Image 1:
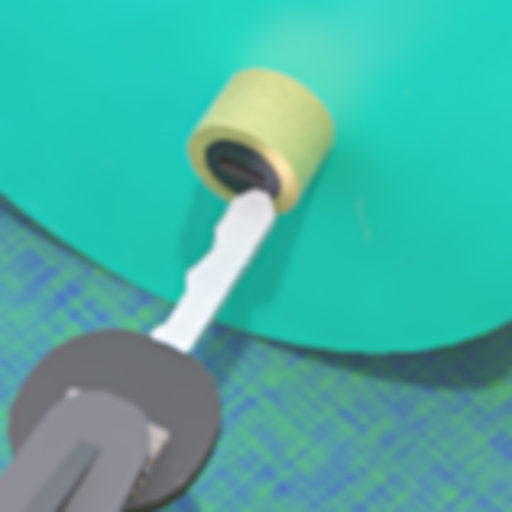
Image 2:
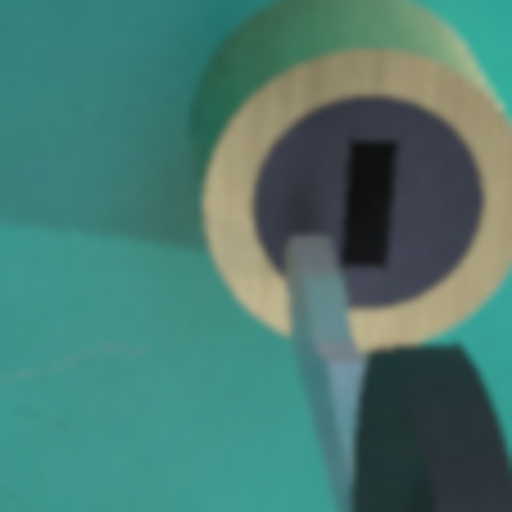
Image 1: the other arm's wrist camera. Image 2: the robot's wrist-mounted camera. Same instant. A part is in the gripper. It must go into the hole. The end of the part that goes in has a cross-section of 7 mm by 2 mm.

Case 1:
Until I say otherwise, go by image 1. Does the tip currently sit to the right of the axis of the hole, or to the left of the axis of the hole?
Right
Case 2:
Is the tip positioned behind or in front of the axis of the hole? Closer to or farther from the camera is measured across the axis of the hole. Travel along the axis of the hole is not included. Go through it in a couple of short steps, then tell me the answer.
Image 1: tip at [262, 196], hole at [242, 170]
Image 2: tip at [303, 266], hole at [368, 204]
Let g be the gap along the axis, d the offset away from image 1's camera, and s the offset to the right in image 1
s ≈ 4.5 mm
In image 1 it looks 1.7 mm out along the axis: 0.83 g + 0.56 d - 0.01 s = 1.7
In image 2 it looks 2.1 mm out along the axis: 0.39 g - 0.59 d + 0.71 s = 2.1
Solving: g = 0.6 mm, d = 2.2 mm
Answer: Behind
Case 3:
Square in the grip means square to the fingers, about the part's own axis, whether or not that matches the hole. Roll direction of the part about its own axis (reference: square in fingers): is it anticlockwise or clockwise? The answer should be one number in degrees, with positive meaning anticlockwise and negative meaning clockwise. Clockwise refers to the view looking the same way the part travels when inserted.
4
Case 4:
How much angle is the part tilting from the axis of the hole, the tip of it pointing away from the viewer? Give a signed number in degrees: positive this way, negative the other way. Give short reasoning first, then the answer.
If it were straight, the part would be seen about 56° from end-on
It's seen about 55° from end-on
Its tail end leans 56 - 55 = 1° toward the viewer, so its tip points away from the viewer
Answer: 1
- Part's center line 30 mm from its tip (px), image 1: [165, 345]
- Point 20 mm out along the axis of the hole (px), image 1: [178, 268]
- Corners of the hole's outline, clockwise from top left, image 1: [220, 155], [266, 175], [265, 186], [219, 166]
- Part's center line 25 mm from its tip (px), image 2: [368, 479]
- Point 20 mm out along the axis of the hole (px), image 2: [424, 358]
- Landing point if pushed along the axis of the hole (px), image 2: [302, 263]
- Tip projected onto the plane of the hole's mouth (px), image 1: [263, 194]
